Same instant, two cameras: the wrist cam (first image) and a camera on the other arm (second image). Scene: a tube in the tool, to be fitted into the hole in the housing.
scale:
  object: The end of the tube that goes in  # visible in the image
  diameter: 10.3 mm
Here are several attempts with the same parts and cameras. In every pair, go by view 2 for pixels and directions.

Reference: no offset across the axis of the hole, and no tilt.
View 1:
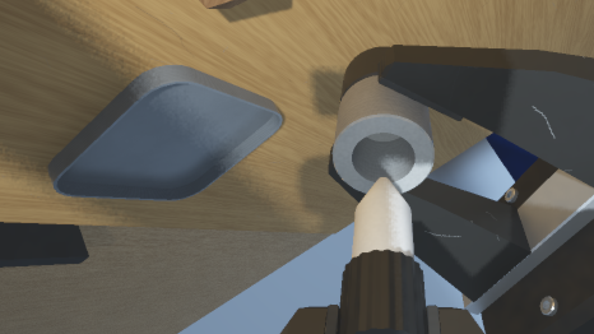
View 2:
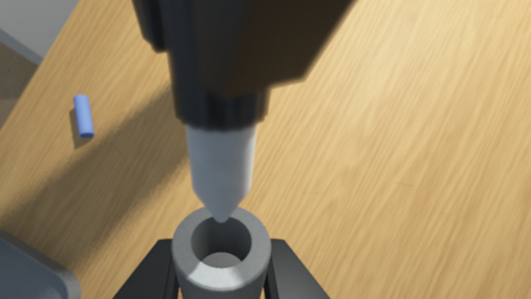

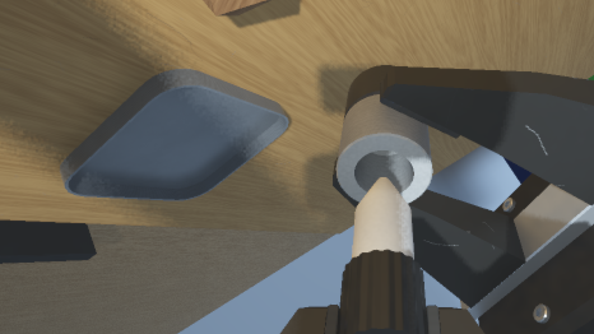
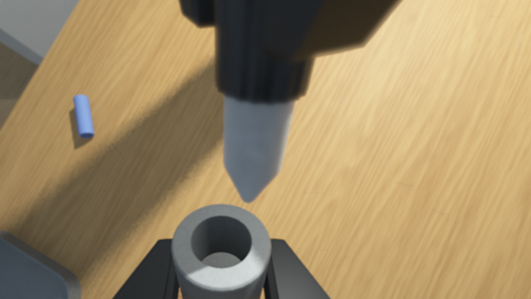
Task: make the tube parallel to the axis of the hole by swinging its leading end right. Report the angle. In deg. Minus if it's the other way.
1

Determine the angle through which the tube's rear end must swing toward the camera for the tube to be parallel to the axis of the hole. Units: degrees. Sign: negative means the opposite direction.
-1

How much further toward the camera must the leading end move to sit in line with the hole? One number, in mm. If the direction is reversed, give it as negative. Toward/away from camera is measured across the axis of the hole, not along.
3
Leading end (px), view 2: (247, 198)
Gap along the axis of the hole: 10 mm

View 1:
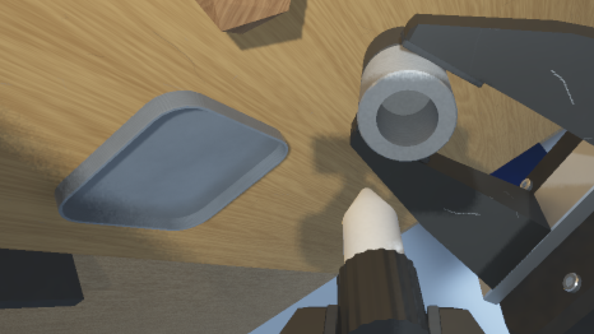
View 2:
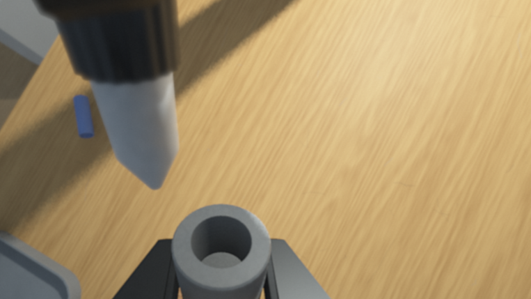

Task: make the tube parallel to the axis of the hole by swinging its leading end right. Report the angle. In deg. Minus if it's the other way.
2

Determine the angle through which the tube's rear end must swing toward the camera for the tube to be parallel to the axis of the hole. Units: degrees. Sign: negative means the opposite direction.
-6

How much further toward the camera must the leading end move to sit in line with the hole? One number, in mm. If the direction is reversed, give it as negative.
5
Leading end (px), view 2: (155, 184)
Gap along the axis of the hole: 14 mm
